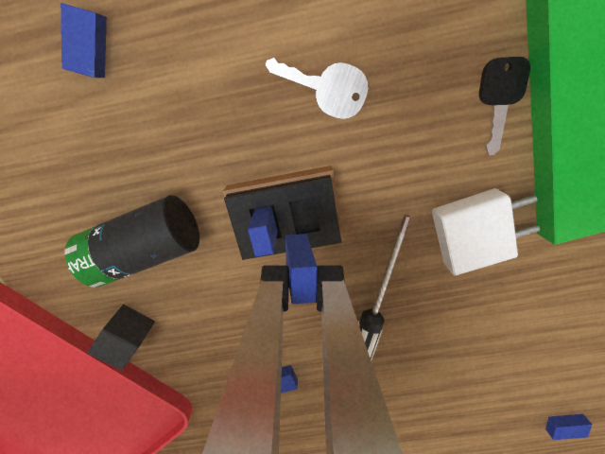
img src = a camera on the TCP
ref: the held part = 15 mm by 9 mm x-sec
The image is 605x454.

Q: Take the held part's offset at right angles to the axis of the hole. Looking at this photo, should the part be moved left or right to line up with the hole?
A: It should be moved right.

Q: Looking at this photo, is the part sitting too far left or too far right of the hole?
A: It's sitting too far left.

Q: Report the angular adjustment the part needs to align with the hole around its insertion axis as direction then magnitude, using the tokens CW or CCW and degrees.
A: CCW 11

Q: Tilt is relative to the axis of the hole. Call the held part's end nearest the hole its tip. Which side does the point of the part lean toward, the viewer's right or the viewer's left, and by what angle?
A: The viewer's left, 7°
